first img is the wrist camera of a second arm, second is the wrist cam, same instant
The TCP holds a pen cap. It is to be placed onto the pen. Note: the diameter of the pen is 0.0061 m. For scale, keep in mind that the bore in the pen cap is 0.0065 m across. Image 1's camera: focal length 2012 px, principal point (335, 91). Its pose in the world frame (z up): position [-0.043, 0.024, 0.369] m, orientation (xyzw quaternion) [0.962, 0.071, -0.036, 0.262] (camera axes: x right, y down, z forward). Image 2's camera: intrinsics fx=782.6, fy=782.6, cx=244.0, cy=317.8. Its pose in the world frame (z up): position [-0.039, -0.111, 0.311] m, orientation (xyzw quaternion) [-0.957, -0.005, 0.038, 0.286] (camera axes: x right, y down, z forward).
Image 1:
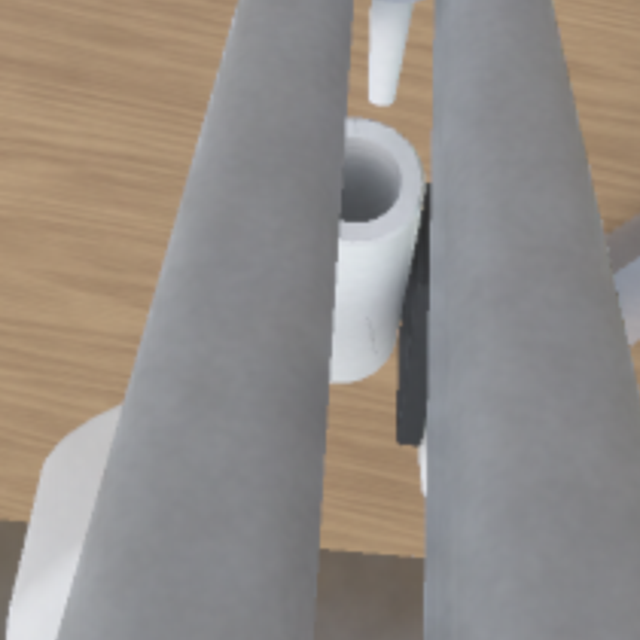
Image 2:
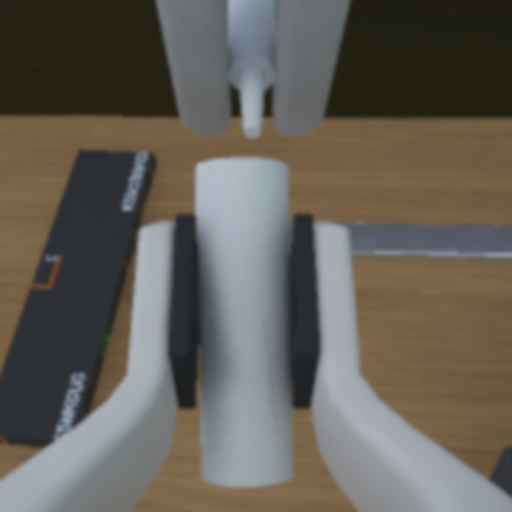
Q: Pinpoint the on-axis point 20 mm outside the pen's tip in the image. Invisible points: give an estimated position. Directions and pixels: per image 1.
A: (355, 324)
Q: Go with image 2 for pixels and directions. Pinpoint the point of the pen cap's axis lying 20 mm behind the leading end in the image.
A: (245, 354)
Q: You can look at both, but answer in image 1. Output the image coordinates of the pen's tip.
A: (381, 98)
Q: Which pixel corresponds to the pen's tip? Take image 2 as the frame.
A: (252, 132)
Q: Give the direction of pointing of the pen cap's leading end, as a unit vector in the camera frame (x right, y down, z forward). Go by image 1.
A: [0.03, -0.42, -0.91]
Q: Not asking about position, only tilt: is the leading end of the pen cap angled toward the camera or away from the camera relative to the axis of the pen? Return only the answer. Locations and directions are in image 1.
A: toward
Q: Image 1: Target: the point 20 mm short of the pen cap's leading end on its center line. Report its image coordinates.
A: (345, 275)
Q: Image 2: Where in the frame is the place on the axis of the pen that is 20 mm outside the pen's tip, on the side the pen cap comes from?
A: (253, 281)
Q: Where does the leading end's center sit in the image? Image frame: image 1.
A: (355, 179)
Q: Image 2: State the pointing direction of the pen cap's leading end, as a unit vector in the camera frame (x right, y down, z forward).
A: [-0.02, -1.00, -0.02]
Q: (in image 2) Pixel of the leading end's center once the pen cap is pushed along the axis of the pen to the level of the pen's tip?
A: (241, 123)
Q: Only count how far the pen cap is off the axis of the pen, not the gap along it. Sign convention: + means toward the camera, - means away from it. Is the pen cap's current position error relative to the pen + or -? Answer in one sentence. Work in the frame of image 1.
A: The error is +.
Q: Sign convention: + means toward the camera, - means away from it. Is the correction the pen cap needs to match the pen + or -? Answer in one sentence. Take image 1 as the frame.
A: The correction is -.
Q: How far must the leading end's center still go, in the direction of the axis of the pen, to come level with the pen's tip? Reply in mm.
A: 6 mm
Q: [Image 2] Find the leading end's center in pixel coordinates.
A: (241, 165)
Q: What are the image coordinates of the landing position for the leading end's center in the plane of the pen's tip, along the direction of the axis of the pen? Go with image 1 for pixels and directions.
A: (363, 106)
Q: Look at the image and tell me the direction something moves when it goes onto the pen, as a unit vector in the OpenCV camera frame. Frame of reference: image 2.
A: [0.00, -0.86, 0.52]
